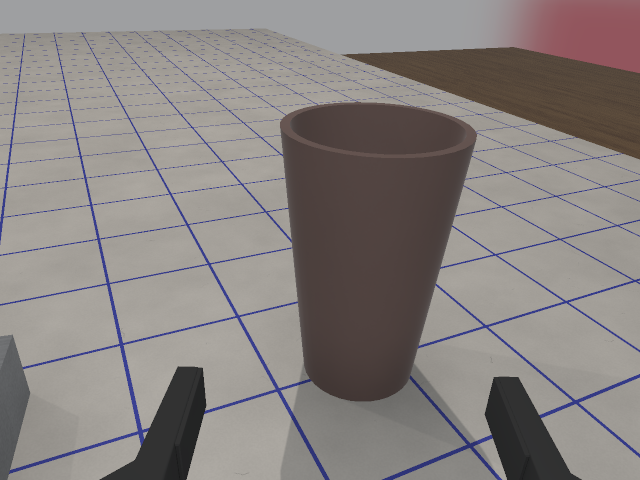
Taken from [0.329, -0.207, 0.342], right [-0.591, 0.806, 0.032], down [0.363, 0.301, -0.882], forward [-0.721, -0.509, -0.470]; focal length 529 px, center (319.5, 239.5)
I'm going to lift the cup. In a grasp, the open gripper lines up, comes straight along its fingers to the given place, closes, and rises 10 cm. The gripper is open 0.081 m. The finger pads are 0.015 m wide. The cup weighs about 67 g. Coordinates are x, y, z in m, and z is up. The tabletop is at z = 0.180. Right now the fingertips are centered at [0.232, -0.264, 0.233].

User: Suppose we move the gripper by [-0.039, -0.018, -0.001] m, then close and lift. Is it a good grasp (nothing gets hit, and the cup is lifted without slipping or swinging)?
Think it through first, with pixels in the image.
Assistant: Open fingertips: [252, 304] and [480, 311]
Their height above the table: 0.053 m
Way in: clear.
Between the pads: nothing. They close 0.002 m short of it.
Answer: No.

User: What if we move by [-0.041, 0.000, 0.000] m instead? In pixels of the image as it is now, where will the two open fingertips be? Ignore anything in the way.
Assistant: [294, 318] and [531, 326]

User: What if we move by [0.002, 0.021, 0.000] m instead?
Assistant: [256, 426] and [565, 435]

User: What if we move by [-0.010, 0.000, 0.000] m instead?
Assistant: [229, 368] and [500, 376]

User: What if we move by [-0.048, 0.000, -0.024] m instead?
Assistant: [306, 362] and [523, 369]

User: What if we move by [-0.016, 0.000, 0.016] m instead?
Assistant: [241, 313] and [518, 322]

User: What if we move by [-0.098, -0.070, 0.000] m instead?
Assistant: [255, 209] and [422, 215]

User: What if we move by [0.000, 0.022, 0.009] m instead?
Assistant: [260, 396] and [576, 406]
